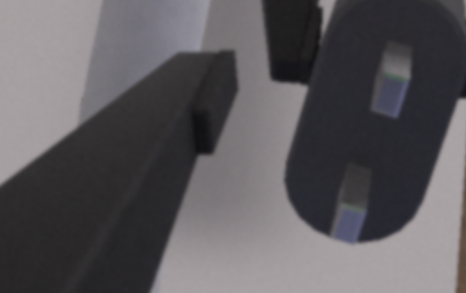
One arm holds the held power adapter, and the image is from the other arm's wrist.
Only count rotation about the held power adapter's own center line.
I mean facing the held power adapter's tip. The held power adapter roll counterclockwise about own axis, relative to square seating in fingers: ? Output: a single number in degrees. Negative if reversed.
-13
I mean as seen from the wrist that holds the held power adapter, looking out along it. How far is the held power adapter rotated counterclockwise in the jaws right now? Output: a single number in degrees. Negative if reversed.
13
